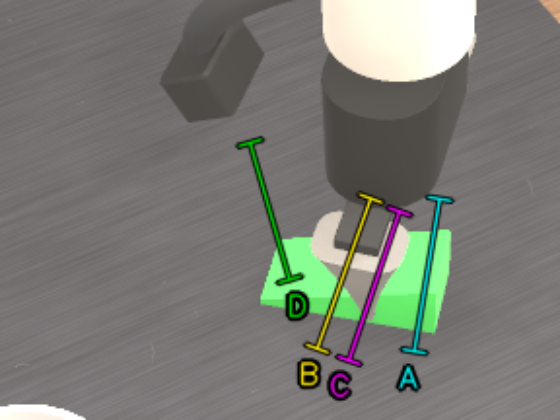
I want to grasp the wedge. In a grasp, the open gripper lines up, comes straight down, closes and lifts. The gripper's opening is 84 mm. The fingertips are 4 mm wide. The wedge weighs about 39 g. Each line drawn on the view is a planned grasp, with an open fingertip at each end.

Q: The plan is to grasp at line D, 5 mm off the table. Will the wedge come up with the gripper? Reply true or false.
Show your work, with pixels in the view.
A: Open fingertips: (250, 142) and (289, 279)
Way in: a finger hits the wedge at (294, 281).
Answer: false
